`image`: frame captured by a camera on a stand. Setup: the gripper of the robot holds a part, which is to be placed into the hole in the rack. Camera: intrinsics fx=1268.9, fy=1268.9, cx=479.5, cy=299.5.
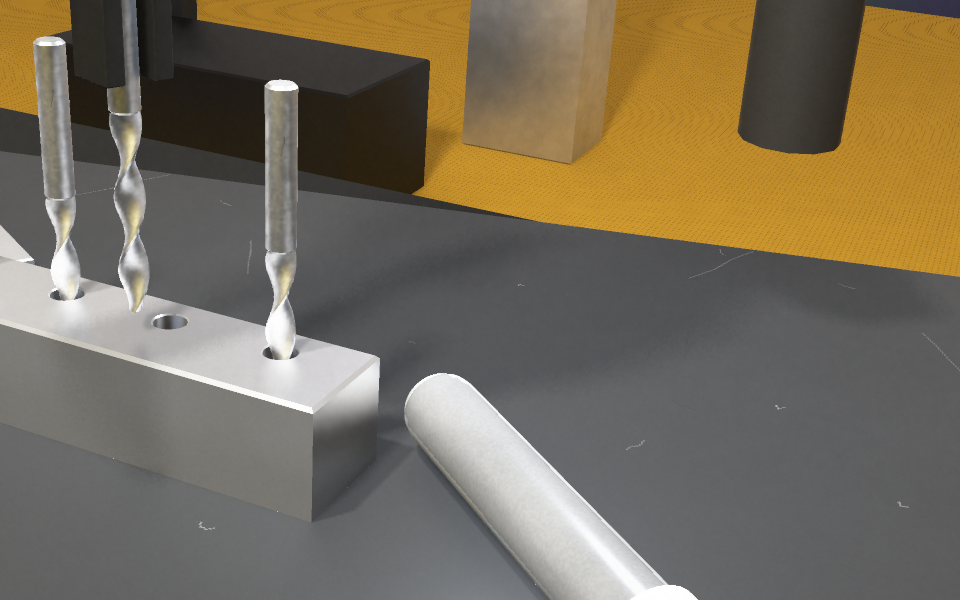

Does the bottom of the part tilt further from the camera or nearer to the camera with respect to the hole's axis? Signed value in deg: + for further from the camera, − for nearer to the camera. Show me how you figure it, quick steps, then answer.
If it were straight, the part would be seen about 65° from end-on
It's seen about 66° from end-on
Its top leans 66 - 65 = 1° further from the camera, so its bottom points nearer to the camera
Final answer: -1

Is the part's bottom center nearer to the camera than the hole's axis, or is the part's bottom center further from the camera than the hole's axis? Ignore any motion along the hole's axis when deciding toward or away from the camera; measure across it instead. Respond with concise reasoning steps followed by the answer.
Bottom at (135,306), hole at (170,321)
Gap along the axis ≈ 6.3 mm
Pushed straight in, it lands at (137,331)
Its miss has a component of 8.5 px nearer to the camera
Scale that way ≈ 1.86 px/mm
Offset = 8.5 / 1.86 = 4.6 mm
Final answer: Nearer

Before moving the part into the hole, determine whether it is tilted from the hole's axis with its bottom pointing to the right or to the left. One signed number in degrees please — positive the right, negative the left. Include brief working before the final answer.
Bottom at (135,306)
30 mm back along its center line: (128,180)
If it were straight, that would be at (129,180)
The difference has a component of 1.1 px to the left
At about 4.77 px/mm, that's 1.1 / 4.77 = 0.2 mm
Its top leans asin(0.2 / 30) = 0° that way
Final answer: 0

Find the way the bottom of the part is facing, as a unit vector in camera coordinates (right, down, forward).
[-0.06, 0.91, 0.40]
